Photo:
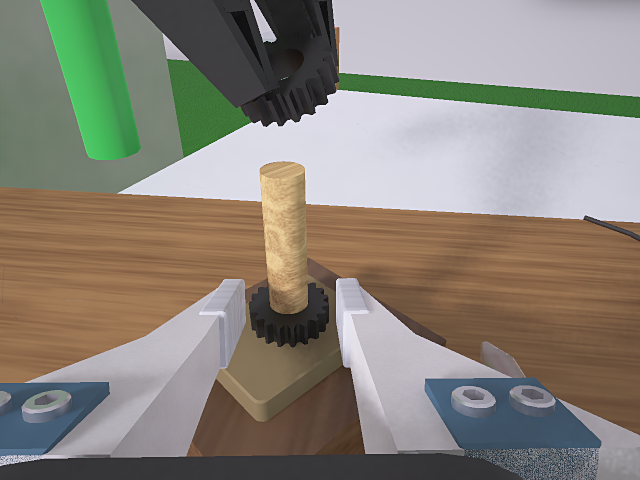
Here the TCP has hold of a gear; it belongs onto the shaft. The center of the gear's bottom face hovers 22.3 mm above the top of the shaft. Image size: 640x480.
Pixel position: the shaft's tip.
[282, 169]

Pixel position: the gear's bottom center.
[289, 91]

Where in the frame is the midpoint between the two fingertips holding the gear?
[291, 85]

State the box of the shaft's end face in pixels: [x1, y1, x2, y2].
[259, 161, 304, 178]

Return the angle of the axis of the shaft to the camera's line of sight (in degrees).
68

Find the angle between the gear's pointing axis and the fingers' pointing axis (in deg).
36

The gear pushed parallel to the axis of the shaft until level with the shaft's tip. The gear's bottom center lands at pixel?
[292, 165]

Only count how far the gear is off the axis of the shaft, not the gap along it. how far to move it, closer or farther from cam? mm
closer, 2.8 mm

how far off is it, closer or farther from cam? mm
farther, 2.8 mm

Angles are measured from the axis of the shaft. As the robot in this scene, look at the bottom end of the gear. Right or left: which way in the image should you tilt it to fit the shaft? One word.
left

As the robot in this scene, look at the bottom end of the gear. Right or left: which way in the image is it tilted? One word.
right

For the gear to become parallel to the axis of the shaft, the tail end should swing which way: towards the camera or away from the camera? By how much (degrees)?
22 degrees away

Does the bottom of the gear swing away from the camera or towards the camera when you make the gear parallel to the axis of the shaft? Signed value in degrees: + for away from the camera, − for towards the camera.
-22

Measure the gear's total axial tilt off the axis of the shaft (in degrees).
28
